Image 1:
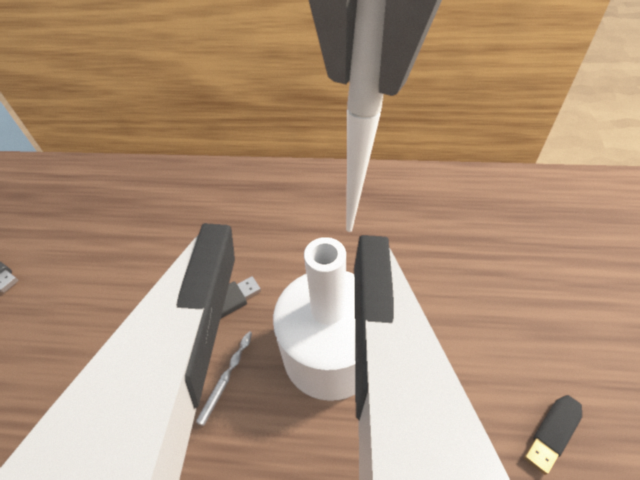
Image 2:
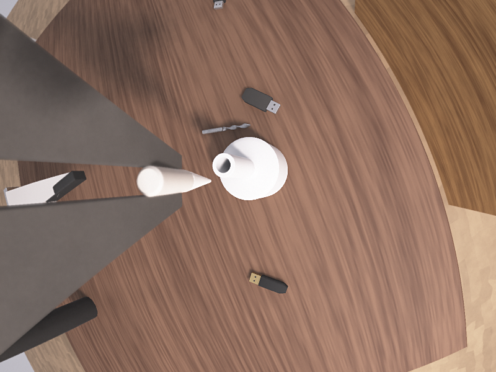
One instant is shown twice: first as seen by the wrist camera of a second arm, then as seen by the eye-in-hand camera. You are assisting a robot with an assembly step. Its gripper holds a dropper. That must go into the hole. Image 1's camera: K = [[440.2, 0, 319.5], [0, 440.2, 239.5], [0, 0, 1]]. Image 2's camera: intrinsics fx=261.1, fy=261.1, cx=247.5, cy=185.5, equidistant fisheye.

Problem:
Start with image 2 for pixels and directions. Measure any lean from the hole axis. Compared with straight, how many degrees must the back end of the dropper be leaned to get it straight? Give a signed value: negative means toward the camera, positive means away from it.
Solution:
+12°
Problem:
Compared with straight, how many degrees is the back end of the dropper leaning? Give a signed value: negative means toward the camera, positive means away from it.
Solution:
-12°
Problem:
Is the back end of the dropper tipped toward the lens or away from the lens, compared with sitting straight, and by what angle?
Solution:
Toward the lens, 12°
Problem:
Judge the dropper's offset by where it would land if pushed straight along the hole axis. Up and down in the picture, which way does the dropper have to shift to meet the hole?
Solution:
Up
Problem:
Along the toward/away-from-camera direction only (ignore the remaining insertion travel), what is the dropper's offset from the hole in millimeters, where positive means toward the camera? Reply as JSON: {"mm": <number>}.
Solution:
{"mm": 0.9}
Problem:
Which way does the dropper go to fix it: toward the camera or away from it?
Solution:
Away from the camera, 0.9 mm.
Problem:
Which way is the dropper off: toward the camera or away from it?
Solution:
Toward the camera, 0.9 mm.
